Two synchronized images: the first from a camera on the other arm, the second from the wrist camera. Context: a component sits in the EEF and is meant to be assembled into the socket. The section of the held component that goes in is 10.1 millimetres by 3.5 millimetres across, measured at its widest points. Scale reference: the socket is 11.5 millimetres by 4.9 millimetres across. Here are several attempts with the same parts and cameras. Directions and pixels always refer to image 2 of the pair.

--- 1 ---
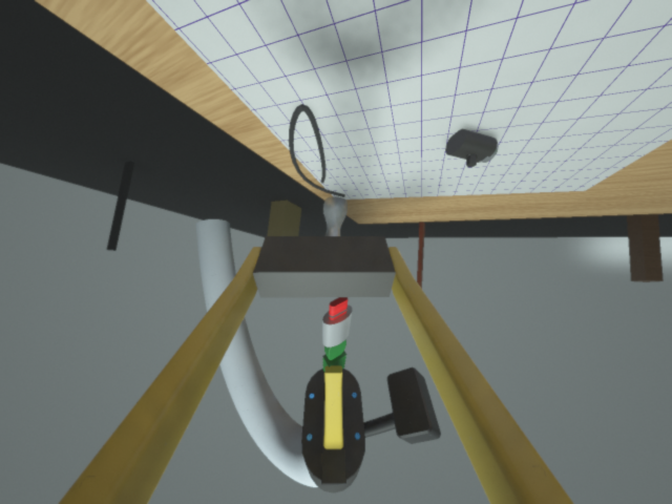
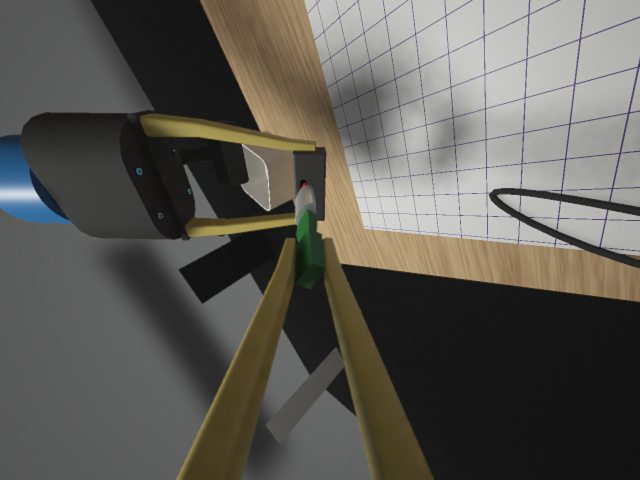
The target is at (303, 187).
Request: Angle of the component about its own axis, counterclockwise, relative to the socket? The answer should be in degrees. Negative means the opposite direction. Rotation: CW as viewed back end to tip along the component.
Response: -32

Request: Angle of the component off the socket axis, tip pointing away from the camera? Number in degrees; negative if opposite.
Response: -1

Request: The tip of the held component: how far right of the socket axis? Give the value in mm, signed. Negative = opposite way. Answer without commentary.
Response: 0.2

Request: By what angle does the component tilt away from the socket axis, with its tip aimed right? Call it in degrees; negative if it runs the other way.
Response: -3

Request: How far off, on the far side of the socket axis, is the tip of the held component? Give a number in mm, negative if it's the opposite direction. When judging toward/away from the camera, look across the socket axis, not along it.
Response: -3.1

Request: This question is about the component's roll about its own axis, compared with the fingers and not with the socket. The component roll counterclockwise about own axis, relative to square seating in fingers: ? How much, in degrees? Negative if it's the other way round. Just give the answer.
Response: -32
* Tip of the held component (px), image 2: (303, 188)

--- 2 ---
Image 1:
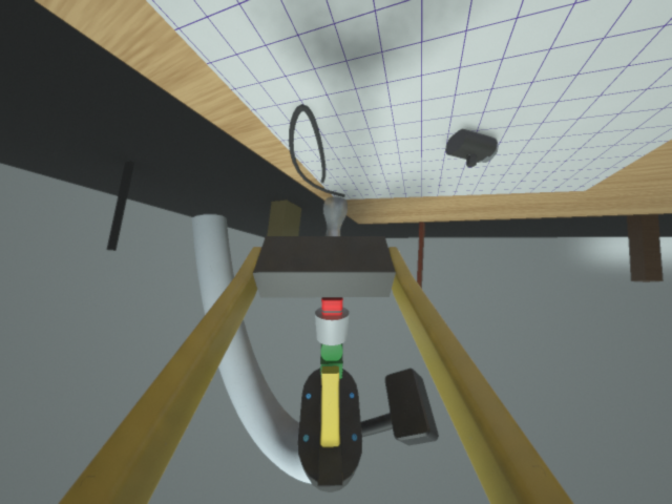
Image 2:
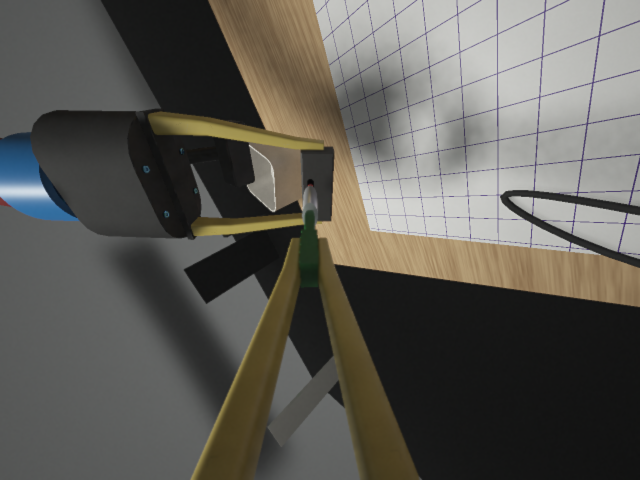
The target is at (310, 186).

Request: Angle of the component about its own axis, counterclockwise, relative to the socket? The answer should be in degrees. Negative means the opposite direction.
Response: 0

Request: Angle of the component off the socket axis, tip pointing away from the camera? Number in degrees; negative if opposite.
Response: 0

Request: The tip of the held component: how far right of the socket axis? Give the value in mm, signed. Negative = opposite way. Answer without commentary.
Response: 0.0

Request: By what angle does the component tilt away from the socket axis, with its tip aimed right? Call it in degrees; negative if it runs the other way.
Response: 0

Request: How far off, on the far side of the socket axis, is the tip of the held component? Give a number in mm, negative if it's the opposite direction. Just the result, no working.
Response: 0.0

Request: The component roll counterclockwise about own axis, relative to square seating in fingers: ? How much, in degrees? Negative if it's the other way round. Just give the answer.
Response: 0
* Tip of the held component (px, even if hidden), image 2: (310, 190)

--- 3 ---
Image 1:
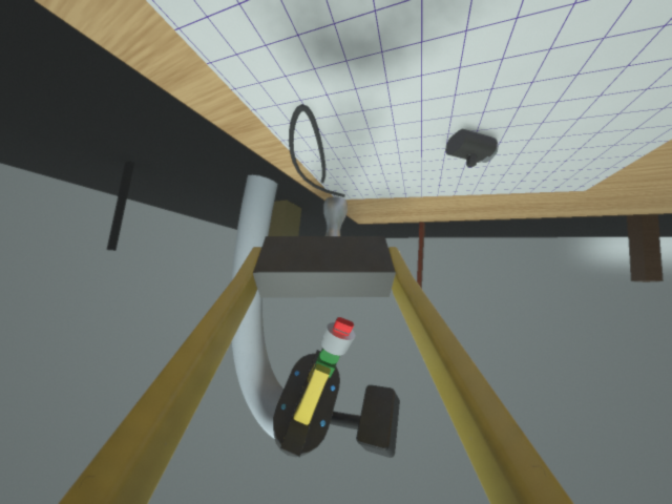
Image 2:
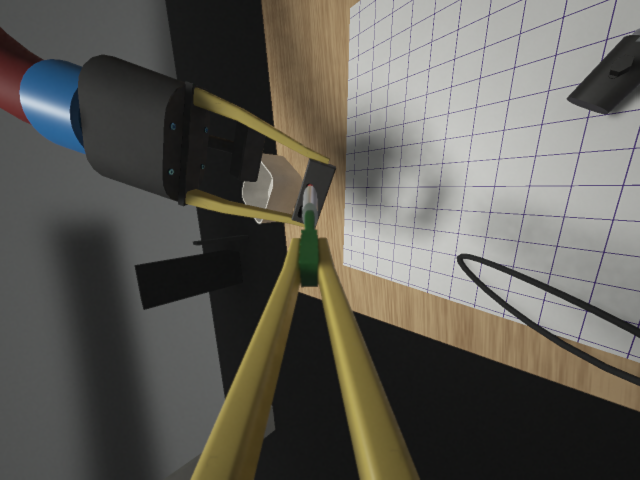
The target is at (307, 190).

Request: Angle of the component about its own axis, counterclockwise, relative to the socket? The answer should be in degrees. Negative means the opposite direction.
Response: 18

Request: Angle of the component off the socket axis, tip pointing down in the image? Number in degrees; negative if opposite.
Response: -11

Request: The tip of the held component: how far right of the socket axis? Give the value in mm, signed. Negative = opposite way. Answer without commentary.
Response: 4.2

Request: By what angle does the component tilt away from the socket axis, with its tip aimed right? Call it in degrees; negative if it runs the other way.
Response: -3

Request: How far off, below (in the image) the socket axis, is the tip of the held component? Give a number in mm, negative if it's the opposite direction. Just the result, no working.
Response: -6.2

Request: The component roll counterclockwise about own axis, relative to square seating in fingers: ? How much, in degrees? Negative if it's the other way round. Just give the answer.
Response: 0
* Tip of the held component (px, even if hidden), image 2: (310, 190)
